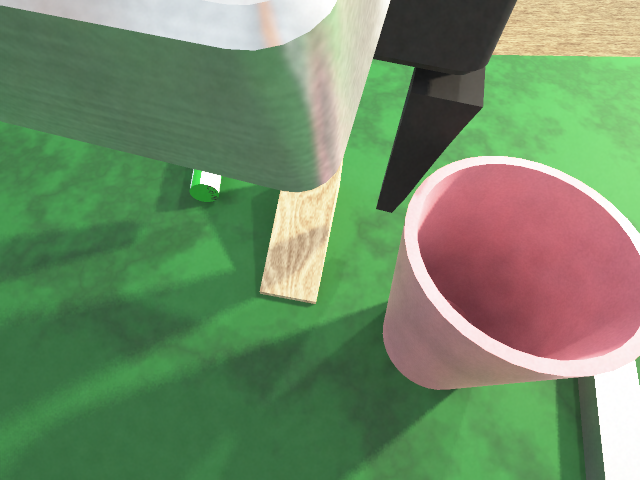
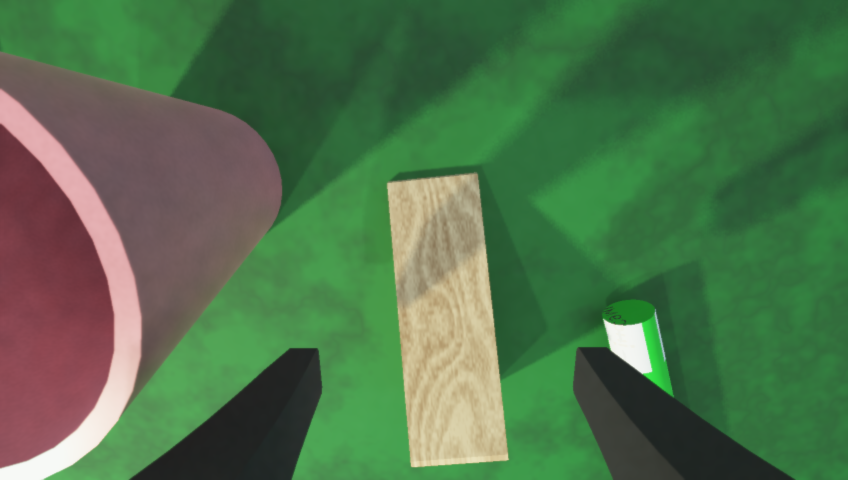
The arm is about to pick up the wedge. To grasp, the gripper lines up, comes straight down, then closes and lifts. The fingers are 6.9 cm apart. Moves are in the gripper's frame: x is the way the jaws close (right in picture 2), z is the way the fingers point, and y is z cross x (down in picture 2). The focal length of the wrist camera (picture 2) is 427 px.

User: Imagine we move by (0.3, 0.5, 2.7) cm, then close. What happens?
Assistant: It's held firmly, and lifts cleanly.

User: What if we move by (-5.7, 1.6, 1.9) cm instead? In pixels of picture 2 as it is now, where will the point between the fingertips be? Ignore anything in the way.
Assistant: (272, 378)

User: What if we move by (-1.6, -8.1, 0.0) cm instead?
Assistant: (372, 44)

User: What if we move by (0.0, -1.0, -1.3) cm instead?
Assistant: (448, 363)

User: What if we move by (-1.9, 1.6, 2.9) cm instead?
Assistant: (388, 362)

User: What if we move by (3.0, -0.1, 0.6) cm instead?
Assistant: (551, 351)
